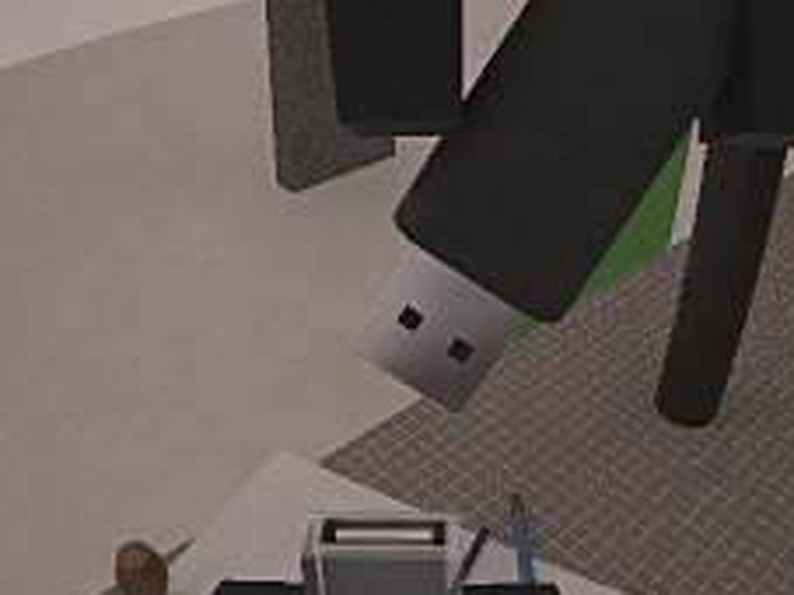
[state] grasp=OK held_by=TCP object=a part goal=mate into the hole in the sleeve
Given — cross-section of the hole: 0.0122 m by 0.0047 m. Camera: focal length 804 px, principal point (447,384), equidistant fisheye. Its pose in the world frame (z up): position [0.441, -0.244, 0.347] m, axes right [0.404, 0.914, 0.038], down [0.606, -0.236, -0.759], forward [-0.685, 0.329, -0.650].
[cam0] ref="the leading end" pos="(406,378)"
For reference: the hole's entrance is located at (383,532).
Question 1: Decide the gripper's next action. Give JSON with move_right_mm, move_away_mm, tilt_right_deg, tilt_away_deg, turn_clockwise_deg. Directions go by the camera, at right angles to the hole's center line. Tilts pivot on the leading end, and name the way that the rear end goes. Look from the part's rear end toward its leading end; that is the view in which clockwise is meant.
{"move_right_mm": -2.7, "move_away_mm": -3.6, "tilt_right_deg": -32, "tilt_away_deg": 1, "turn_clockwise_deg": -7}
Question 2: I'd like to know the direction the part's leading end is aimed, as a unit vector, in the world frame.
[0.06, -0.56, -0.82]
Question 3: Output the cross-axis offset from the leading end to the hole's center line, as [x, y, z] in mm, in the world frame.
[2.3, -3.8, 1.1]
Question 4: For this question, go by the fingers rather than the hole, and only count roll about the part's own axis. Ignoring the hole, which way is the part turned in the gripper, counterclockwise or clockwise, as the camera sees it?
It's turned clockwise in the gripper.
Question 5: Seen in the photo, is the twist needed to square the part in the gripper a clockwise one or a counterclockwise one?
It's a counterclockwise twist.
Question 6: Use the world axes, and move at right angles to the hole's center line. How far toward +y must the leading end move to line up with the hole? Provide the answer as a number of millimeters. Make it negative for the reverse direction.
-3.8
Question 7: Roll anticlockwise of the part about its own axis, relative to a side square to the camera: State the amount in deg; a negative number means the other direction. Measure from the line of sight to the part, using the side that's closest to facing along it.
2.2
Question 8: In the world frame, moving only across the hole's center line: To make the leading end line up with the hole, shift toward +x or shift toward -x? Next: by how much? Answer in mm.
+x, 2.3 mm
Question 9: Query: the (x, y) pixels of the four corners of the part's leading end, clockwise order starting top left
(357,338), (462,403), (458,419), (347,350)
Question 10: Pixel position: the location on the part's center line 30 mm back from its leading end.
(584,102)
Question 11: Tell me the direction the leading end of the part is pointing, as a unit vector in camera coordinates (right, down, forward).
[-0.52, 0.79, 0.31]
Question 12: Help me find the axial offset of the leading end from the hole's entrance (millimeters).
14.7 mm
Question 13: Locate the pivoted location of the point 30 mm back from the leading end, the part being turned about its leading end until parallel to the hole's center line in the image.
(401,49)
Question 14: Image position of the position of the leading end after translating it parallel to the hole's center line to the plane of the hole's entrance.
(410,512)
